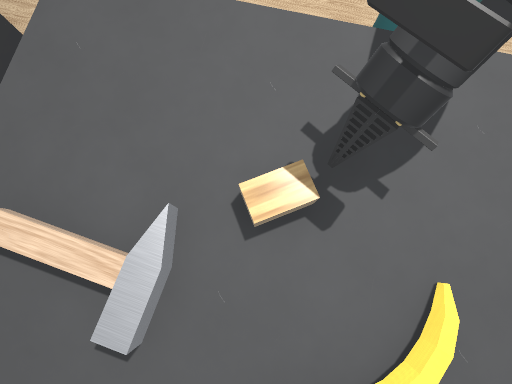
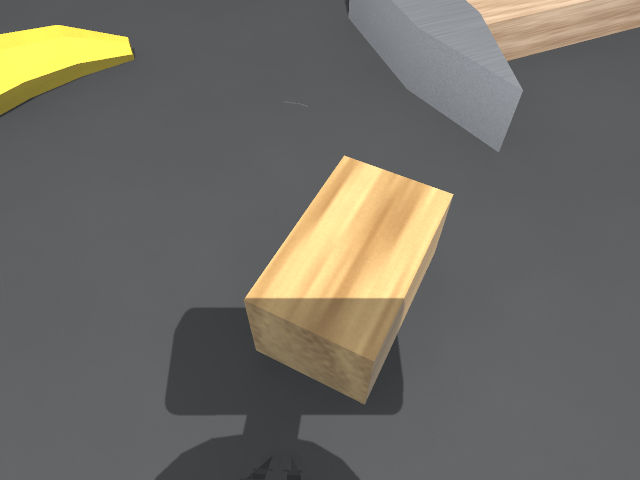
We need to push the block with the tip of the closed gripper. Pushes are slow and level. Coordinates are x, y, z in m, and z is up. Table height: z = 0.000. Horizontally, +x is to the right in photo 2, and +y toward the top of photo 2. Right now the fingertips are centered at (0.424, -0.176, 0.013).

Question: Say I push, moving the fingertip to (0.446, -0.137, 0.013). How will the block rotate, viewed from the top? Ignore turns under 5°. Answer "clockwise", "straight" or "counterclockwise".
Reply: counterclockwise

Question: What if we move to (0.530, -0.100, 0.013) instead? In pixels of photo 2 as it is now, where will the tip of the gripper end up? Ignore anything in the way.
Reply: (605, 230)
